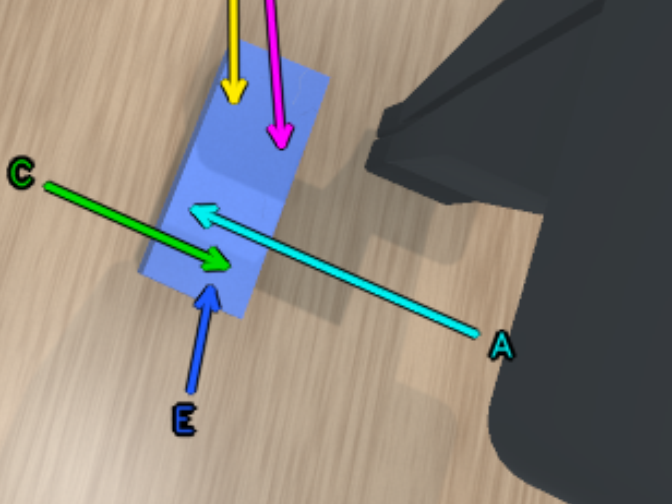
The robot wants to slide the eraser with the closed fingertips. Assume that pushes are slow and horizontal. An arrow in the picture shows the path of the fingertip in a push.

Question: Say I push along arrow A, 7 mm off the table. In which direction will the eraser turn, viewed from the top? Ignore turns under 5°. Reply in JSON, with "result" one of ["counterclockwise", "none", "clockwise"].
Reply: {"result": "clockwise"}
